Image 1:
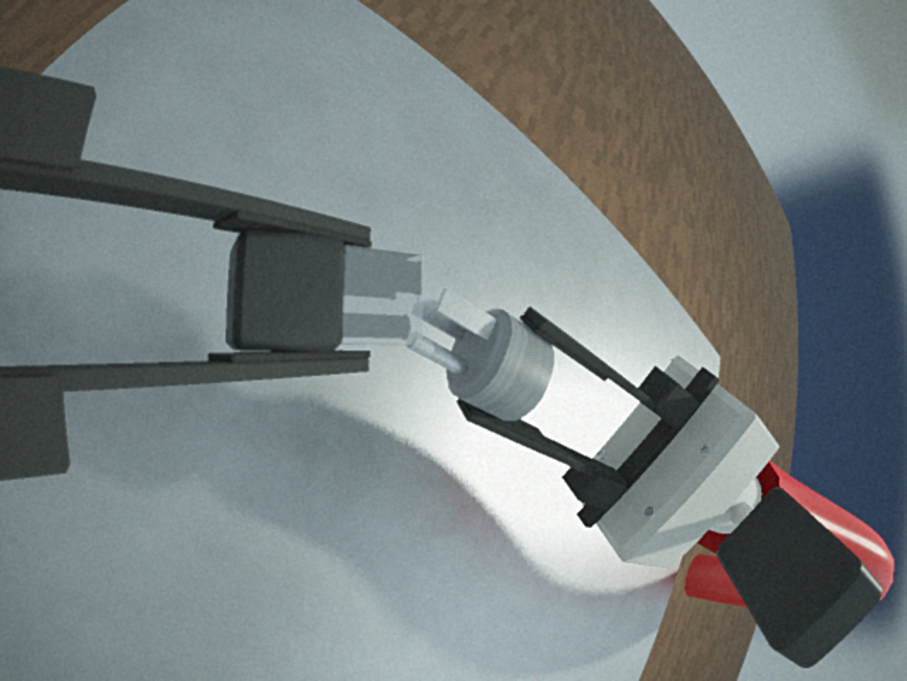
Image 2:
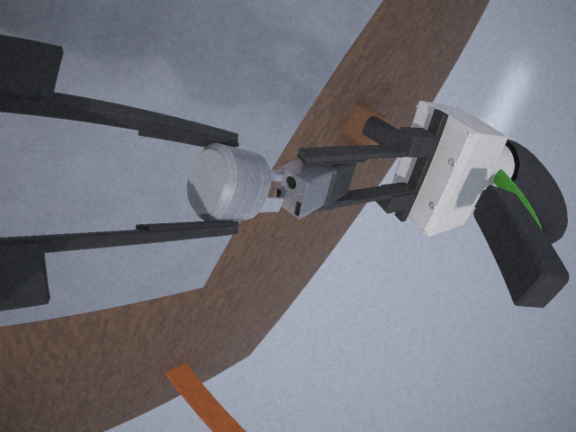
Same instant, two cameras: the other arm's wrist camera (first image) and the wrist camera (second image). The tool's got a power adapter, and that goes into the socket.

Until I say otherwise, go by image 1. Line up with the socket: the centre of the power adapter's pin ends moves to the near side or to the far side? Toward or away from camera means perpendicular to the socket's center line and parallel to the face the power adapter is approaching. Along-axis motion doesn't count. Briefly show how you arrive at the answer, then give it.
Image 1: tip at (419, 318), socket at (404, 302)
Image 2: tip at (275, 188), socket at (289, 193)
Let g be the gap along the axis, d the offset away from image 1's camera, and s the offset downward in image 1
s ≈ 3.6 mm
In image 1 it looks 3.9 mm out along the axis: 0.89 g - 0.46 d + 0.01 s = 3.9
In image 2 it looks 4.7 mm out along the axis: 0.75 g + 0.49 d - 0.44 s = 4.7
Solving: g = 6.1 mm, d = 3.4 mm
Answer: Near side
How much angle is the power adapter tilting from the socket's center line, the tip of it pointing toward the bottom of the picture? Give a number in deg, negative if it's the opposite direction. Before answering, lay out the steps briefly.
Tip at (419, 318)
30 mm back along its center line: (502, 366)
If it were straight, that would be at (509, 322)
The difference has a component of 43.3 px toward the bottom of the picture
At about 3.45 px/mm, that's 43.3 / 3.45 = 12.6 mm
Its back end leans asin(12.6 / 30) = 25° that way, so its tip points toward the top of the picture
Answer: -25
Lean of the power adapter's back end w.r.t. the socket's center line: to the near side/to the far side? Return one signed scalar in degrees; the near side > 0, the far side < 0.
3
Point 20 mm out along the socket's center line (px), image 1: (472, 307)
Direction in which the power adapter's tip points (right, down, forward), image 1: [-0.75, -0.44, -0.49]
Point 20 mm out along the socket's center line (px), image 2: (257, 209)
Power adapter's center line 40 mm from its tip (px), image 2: (206, 181)
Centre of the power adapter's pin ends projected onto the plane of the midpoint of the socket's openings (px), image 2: (284, 183)
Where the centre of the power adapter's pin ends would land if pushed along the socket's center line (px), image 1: (397, 316)
